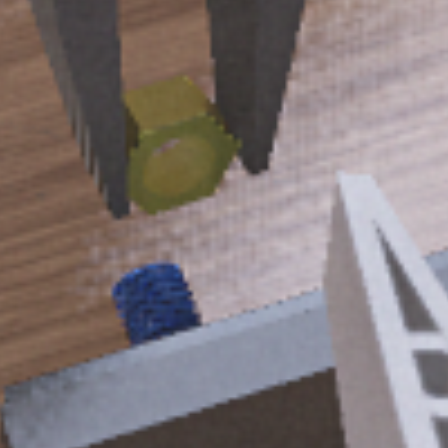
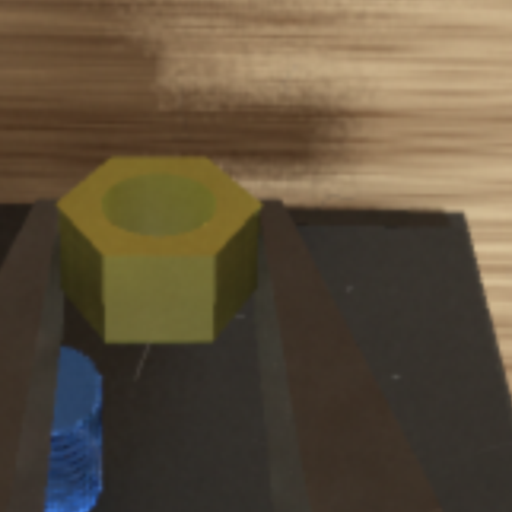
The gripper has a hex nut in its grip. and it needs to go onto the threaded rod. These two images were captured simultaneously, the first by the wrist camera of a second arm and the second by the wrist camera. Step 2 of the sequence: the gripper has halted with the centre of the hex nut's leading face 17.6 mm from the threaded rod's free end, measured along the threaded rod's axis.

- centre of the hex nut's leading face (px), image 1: (178, 166)
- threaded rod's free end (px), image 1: (145, 280)
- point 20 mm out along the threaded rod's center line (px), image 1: (103, 174)
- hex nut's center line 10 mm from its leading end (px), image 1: (156, 127)
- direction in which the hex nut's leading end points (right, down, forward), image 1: [0.32, 0.65, -0.69]
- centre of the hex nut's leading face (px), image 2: (159, 286)
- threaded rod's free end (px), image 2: (51, 386)
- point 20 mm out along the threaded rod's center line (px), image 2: (47, 271)
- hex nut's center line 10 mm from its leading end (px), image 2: (159, 205)
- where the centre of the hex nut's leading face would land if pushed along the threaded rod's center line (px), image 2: (155, 386)
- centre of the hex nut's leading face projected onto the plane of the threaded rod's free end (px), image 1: (218, 258)
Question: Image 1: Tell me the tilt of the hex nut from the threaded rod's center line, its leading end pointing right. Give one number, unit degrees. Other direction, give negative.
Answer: 5
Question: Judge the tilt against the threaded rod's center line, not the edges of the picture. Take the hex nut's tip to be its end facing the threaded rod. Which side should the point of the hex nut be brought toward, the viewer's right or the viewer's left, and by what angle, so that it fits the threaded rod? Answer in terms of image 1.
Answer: The viewer's left, 5°
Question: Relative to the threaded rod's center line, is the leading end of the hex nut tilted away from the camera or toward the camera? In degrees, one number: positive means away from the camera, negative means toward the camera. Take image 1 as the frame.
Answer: -16
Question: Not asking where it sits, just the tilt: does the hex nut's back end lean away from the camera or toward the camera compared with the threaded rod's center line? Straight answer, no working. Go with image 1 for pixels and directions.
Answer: away
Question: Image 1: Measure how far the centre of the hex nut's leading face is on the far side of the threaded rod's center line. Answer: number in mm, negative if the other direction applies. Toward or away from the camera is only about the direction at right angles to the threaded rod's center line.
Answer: 3
